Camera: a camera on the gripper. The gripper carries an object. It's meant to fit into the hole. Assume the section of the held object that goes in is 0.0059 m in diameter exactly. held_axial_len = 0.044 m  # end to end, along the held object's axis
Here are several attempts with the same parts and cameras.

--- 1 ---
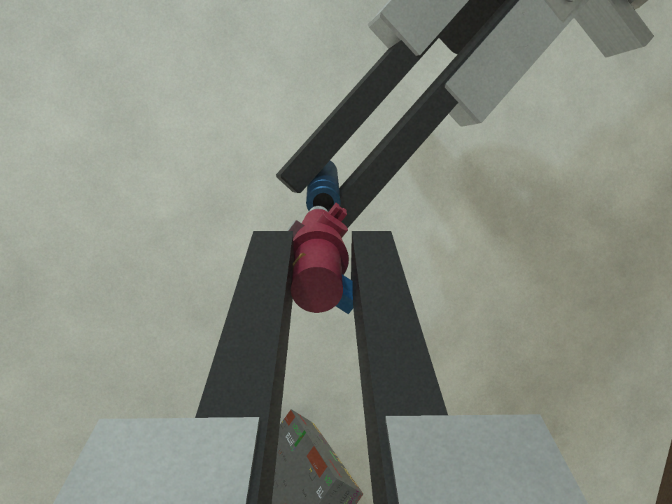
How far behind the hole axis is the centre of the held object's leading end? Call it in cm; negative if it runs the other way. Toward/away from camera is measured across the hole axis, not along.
-0.3
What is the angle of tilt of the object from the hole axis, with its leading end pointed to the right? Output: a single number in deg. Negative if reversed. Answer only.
0
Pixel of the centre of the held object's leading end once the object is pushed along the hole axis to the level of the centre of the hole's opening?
(318, 194)
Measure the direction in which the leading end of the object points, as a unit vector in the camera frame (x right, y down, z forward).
[-0.03, -0.41, 0.91]

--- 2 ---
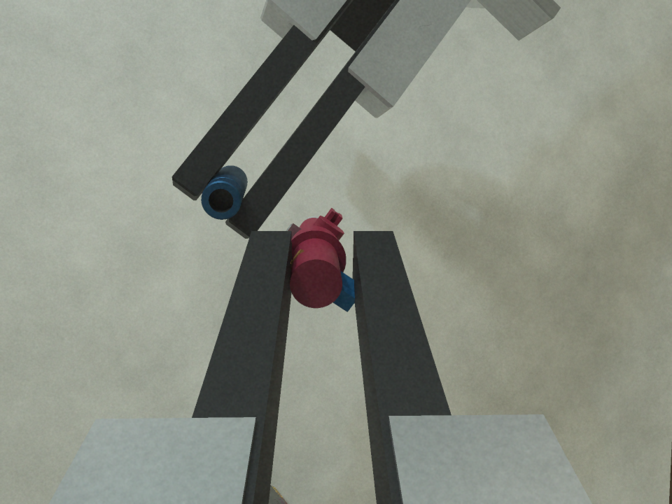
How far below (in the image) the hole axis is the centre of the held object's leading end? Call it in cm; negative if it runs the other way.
0.8
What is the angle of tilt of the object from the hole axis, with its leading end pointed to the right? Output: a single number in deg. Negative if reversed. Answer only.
3
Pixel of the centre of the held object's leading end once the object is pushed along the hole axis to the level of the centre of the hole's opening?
(312, 225)
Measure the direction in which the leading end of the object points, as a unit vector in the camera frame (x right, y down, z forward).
[-0.06, -0.31, 0.95]

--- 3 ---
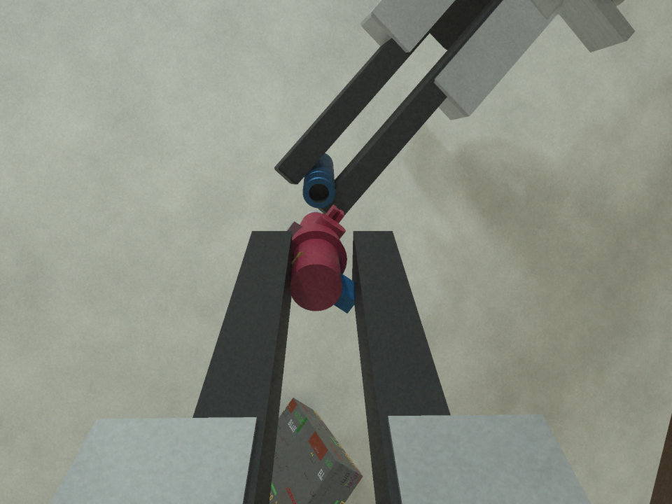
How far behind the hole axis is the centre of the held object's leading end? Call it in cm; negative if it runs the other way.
-0.2
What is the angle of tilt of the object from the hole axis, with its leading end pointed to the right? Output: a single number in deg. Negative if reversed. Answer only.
-1
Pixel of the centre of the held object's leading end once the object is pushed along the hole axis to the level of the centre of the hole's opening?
(316, 188)
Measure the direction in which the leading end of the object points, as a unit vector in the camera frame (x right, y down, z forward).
[-0.04, -0.37, 0.93]

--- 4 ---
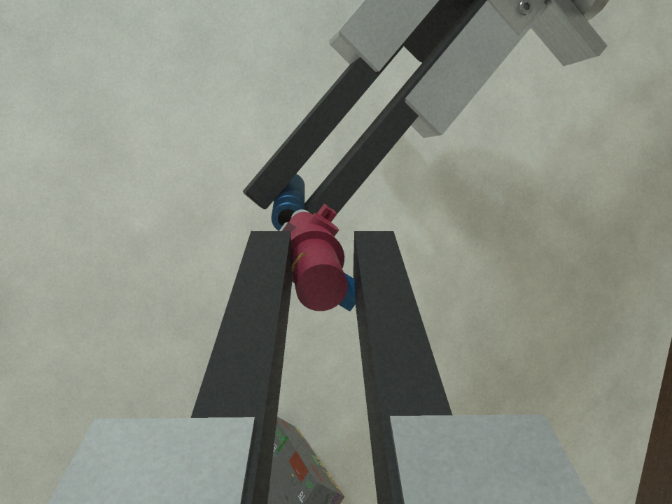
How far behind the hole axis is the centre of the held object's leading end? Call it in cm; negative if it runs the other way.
-0.8
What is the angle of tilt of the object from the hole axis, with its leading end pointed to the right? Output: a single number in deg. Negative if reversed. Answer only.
-6
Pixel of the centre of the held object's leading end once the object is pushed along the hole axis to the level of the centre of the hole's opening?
(301, 195)
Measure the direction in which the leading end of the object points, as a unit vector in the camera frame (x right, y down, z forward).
[-0.16, -0.38, 0.91]

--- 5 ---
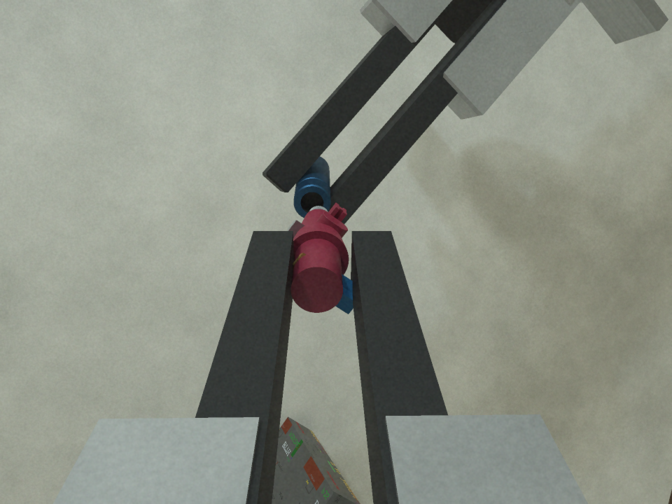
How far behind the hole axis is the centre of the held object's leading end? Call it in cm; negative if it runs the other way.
0.1
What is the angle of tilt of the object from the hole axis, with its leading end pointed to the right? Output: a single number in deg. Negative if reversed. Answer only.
0
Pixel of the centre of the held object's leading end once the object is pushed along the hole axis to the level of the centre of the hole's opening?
(318, 207)
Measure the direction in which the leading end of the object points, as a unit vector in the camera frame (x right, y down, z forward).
[-0.03, -0.41, 0.91]

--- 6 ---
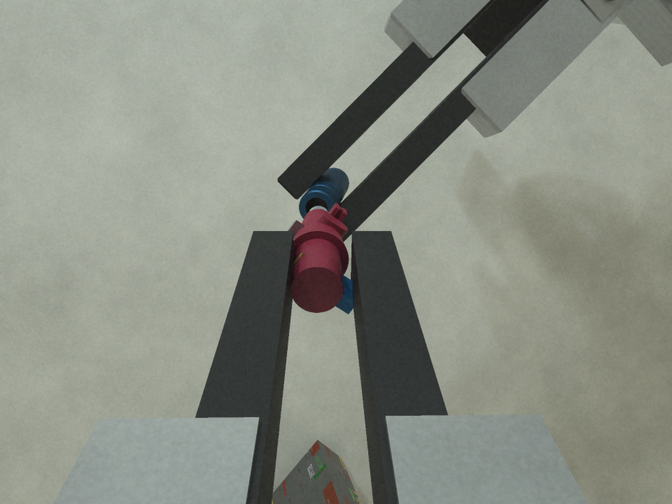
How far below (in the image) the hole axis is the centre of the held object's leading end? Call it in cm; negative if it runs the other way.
0.0
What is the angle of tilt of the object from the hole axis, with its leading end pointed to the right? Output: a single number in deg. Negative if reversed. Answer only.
-10
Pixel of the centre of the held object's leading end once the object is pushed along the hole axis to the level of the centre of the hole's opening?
(323, 207)
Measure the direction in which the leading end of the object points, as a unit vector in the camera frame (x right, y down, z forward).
[-0.03, -0.41, 0.91]

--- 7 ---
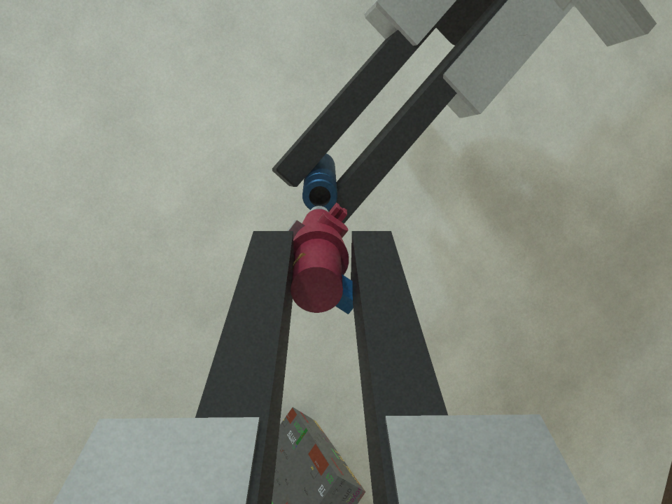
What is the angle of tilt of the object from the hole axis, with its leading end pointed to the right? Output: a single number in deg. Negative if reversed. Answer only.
0
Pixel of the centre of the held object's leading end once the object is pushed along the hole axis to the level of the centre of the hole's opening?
(319, 196)
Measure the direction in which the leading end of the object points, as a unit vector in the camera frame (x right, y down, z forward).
[-0.02, -0.41, 0.91]
